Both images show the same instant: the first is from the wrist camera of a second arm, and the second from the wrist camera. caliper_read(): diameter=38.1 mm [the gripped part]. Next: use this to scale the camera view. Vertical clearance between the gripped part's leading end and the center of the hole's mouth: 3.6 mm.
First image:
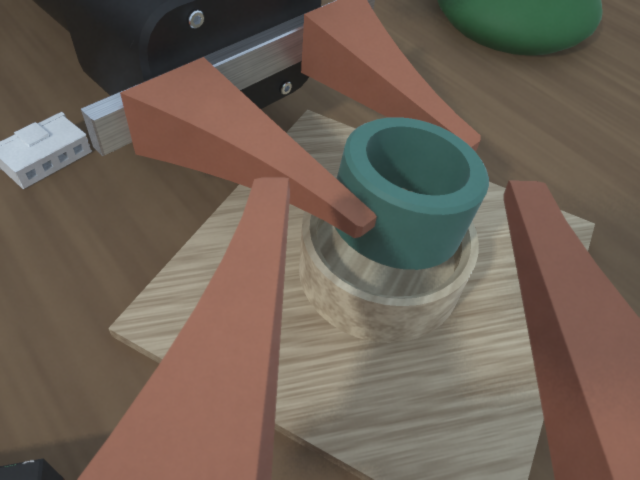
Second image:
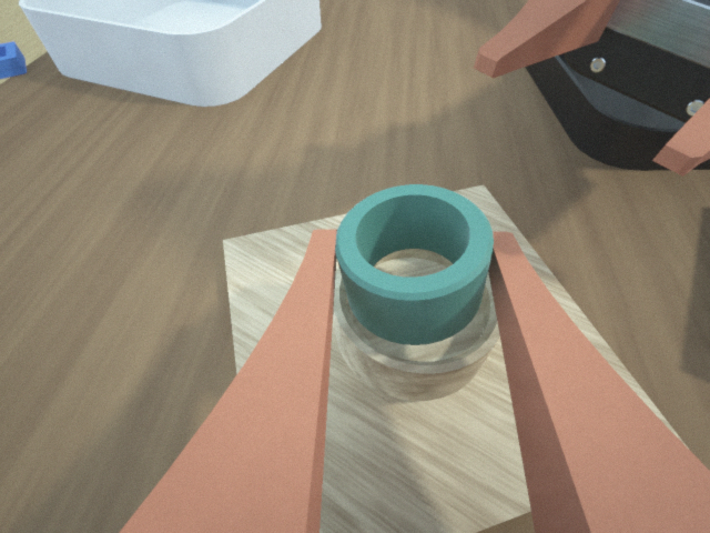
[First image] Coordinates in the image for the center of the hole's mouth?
(390, 230)

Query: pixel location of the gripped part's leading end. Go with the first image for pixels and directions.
(395, 217)

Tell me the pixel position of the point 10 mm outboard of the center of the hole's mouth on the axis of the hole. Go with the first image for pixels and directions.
(396, 206)

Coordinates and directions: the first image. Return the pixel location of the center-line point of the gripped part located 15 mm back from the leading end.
(411, 177)

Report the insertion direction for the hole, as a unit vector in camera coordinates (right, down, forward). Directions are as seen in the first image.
[-0.07, 0.63, 0.77]

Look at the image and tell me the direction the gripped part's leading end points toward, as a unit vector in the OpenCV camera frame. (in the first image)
[-0.17, 0.68, 0.71]

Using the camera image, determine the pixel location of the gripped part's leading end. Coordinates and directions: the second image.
(413, 284)

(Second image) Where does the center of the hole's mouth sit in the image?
(418, 290)

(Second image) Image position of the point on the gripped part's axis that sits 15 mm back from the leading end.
(412, 249)

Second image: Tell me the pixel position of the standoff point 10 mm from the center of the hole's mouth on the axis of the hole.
(422, 269)

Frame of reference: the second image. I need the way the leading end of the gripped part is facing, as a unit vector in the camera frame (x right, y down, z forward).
[0.13, 0.63, 0.77]

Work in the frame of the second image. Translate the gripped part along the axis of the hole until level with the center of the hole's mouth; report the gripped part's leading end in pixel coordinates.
(411, 291)

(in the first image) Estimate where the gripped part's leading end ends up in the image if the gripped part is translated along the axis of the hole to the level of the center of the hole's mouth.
(393, 225)

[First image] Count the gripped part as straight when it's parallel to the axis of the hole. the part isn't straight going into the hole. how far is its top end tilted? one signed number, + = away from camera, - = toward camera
+6°

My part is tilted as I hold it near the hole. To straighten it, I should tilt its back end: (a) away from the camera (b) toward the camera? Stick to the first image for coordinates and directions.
b

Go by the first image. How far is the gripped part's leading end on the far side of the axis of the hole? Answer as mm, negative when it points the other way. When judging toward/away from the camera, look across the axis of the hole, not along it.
1.9

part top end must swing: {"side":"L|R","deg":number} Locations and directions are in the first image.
{"side":"L","deg":4}

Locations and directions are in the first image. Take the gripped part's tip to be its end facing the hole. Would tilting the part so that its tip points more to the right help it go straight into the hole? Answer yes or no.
yes

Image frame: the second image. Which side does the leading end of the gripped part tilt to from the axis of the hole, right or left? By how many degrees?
7 deg right

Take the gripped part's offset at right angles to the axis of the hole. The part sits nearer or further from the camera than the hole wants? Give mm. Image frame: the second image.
Nearer, 0.8 mm.

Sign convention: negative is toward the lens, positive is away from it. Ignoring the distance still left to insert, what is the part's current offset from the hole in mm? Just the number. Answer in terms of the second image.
-0.8

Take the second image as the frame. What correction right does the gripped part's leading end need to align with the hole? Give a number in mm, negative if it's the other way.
1.8

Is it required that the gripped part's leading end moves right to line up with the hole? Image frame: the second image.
yes
